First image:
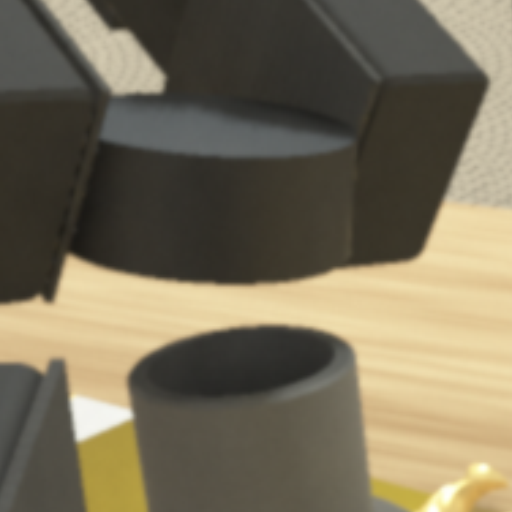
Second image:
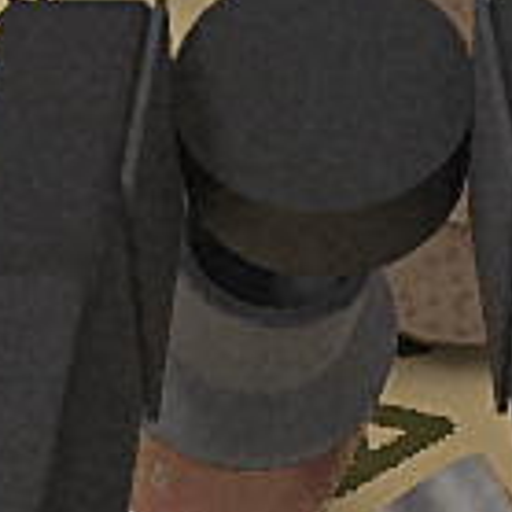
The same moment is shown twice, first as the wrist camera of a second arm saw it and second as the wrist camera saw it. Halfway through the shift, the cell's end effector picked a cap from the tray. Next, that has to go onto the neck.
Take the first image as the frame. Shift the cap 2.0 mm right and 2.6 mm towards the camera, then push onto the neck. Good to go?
No. That move goes the wrong way. Tilt the cap's upper end 10° left and 2° towards the camera, pivoting on its leading end. Move the cap 2.0 mm right and 2.6 mm away from the camera. Then guide it straight on.
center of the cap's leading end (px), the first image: [202, 246]
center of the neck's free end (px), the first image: [241, 362]
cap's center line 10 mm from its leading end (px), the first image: [207, 136]
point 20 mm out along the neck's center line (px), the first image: [212, 153]
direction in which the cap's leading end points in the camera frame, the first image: [-0.10, 0.92, 0.39]
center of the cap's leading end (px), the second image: [324, 154]
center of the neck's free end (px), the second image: [275, 226]
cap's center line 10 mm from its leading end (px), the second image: [322, 90]
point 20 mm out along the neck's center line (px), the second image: [303, 119]
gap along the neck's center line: 12.3 mm
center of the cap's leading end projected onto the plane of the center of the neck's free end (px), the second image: [305, 217]
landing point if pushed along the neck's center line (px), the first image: [220, 374]
